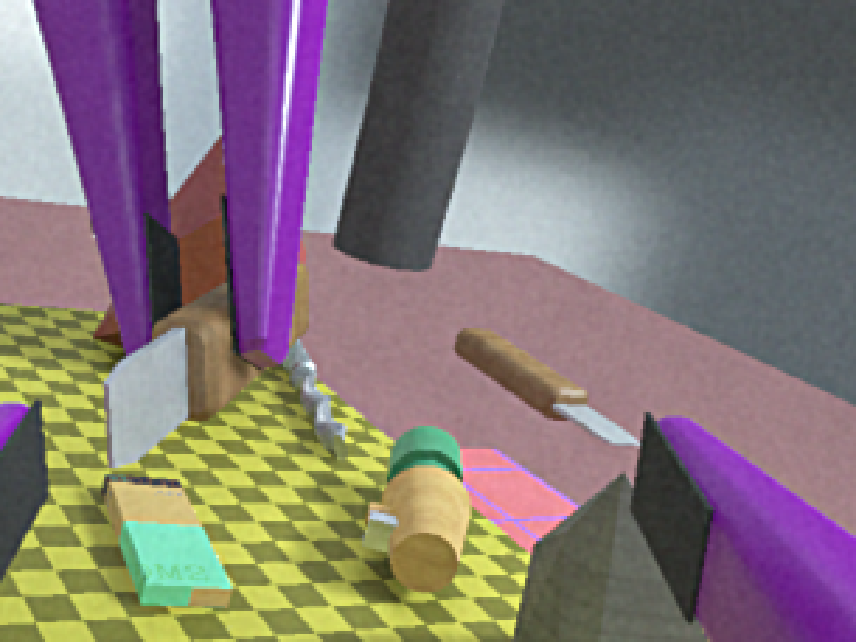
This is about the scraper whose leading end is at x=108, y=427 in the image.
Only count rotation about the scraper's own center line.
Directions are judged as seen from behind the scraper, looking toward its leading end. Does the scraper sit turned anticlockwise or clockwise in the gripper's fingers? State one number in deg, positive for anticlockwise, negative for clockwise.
+13

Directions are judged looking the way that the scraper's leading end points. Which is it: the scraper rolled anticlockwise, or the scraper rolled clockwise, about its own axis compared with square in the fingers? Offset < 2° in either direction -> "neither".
Anticlockwise
